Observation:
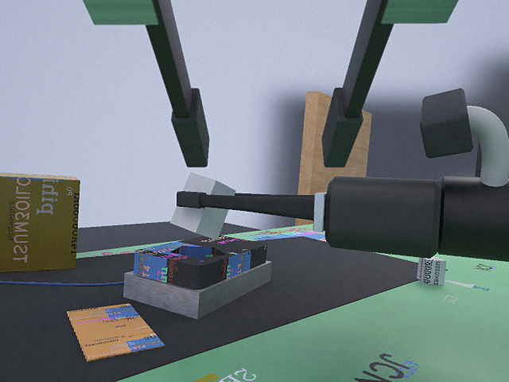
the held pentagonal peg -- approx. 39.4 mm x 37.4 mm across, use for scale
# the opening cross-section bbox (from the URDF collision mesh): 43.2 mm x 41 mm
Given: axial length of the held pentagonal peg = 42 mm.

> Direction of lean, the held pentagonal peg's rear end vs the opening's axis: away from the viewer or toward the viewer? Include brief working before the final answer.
If it were straight, the held pentagonal peg would be seen about 80° from end-on
It's seen about 88° from end-on
Its rear end leans 88 - 80 = 8° away from the viewer, so its bottom points toward the viewer
Final answer: Away
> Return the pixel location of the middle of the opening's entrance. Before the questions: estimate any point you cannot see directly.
[198, 251]
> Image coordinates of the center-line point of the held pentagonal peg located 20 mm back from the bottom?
[202, 207]
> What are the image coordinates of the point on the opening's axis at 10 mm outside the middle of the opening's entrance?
[199, 238]
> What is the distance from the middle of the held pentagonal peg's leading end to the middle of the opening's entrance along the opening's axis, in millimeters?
15.5 mm
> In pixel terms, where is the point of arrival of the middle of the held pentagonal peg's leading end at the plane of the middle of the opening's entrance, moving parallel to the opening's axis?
[191, 250]
